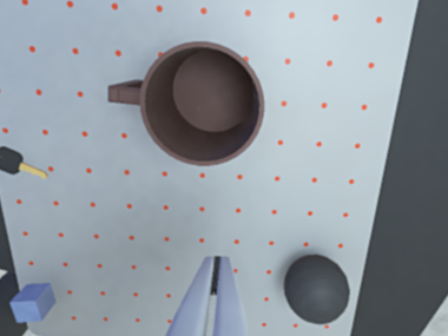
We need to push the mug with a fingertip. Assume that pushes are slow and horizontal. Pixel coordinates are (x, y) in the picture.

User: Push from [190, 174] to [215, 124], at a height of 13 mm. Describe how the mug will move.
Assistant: It slides, and turns counterclockwise by about 20° (seen from above).
